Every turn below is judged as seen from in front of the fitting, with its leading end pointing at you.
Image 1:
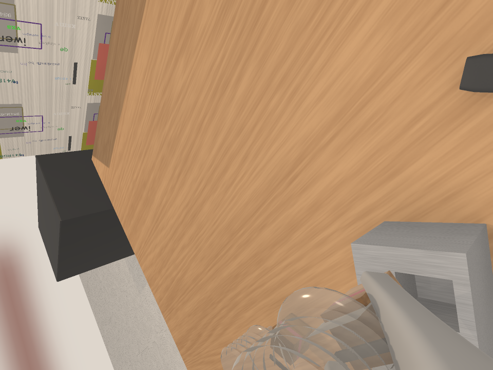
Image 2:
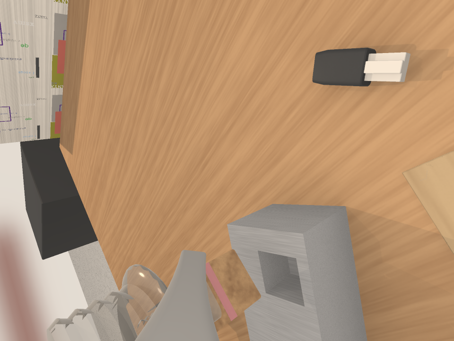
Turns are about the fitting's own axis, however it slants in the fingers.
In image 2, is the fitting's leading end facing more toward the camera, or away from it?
Away
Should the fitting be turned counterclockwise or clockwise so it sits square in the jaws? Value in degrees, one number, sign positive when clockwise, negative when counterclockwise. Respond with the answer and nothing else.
+30
